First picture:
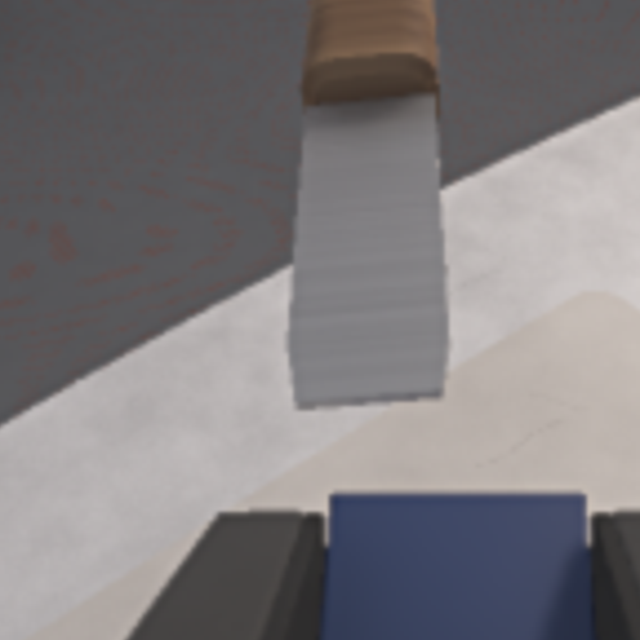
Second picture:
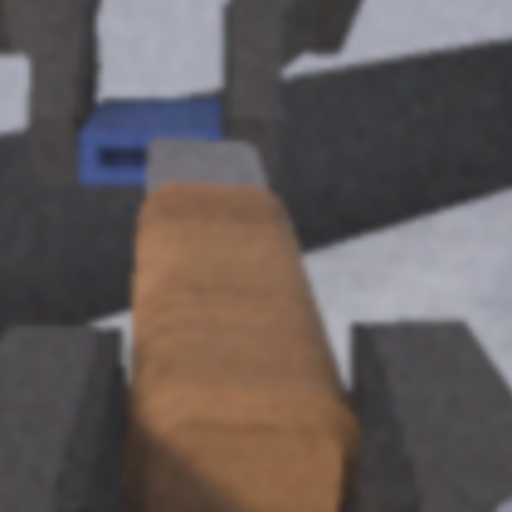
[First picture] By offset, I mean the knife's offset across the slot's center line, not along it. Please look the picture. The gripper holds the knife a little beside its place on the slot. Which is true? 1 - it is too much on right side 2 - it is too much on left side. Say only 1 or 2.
2
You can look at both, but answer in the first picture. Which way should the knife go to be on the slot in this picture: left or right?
right
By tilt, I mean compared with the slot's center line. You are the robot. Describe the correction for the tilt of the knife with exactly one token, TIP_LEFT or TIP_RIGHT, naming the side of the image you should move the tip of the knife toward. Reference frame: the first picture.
TIP_LEFT
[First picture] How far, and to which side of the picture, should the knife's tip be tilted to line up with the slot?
3° to the left
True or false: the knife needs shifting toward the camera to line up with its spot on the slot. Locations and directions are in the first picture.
False
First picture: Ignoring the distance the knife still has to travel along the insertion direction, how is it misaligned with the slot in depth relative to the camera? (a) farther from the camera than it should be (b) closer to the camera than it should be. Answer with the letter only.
b
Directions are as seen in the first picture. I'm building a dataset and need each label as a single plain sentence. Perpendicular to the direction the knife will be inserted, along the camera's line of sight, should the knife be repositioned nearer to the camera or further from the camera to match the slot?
It should be repositioned further from the camera.
